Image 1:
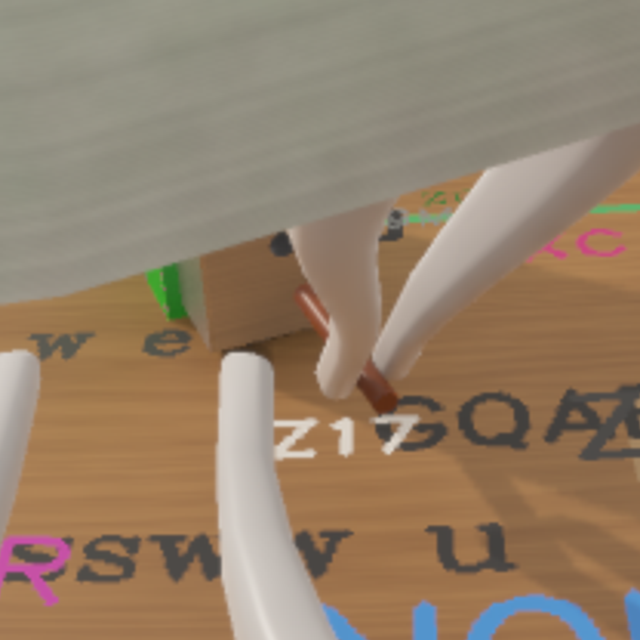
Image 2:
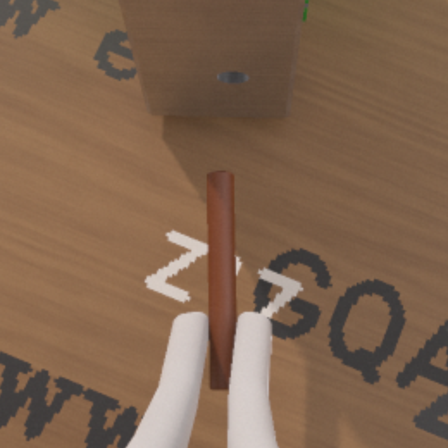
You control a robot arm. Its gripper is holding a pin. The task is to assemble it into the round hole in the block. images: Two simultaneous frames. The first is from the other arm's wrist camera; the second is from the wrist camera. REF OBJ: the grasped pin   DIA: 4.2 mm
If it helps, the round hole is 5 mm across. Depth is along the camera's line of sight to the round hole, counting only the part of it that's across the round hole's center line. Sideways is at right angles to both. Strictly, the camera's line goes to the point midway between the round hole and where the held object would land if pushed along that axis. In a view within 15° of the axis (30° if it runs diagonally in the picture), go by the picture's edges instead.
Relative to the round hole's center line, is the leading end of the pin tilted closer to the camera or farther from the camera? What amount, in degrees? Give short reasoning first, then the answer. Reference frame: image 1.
Leading end at [304, 293]
30 mm back along its center line: [379, 393]
If it were straight, that would be at [371, 384]
The difference has a component of 11.8 px farther from the camera
At about 5.19 px/mm, that's 11.8 / 5.19 = 2.3 mm
Its tail end leans asin(2.3 / 30) = 4° that way, so its leading end points closer to the camera
=> closer, 4°
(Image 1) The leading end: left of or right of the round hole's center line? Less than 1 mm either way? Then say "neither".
left
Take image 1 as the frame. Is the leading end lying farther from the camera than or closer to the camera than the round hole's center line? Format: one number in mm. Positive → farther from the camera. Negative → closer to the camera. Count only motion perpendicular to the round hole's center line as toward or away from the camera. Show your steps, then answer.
Image 1: leading end at [304, 293], round hole at [283, 244]
Image 2: leading end at [220, 173], round hole at [232, 77]
Let g be the gap along the axis, d the offset away from image 1's camera, and s the offset to the right in image 1
s ≈ -2.1 mm
In image 1 it looks 8.6 mm out along the axis: 0.54 g + 0.84 d + 0.01 s = 8.6
In image 2 it looks 14.7 mm out along the axis: 0.93 g + 0.33 d - 0.18 s = 14.7
Solving: g = 15.2 mm, d = 0.5 mm
=> 0.5
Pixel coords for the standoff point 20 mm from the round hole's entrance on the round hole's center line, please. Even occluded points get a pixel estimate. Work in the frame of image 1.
[323, 296]
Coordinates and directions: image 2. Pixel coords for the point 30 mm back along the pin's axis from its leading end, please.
[223, 371]
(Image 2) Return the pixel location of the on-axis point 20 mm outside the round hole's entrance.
[230, 201]
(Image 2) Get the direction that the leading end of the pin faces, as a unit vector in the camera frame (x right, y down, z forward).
[-0.03, -0.98, 0.19]
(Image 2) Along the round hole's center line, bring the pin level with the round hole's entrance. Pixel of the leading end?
[222, 80]
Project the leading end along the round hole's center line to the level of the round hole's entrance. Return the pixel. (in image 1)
[275, 253]
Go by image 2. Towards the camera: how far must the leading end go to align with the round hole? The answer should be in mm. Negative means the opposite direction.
1.4
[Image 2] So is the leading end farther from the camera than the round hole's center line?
yes
